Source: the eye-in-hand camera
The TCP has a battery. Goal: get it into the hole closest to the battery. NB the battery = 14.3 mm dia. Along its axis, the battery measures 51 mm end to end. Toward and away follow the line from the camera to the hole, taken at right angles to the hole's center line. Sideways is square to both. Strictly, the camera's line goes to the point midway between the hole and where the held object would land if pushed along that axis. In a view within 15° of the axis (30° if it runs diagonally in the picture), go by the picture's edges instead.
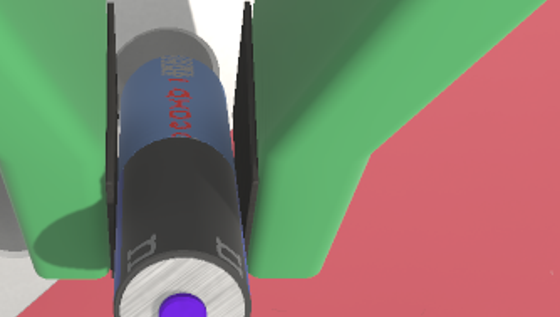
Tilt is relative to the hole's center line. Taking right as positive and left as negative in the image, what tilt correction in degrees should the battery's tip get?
-8°

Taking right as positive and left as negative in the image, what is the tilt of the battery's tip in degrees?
8°

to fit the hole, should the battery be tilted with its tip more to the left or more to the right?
left

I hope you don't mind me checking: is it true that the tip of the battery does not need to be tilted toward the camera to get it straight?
No

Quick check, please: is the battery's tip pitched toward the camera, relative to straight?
No

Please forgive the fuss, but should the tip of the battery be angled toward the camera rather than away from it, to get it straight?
Yes
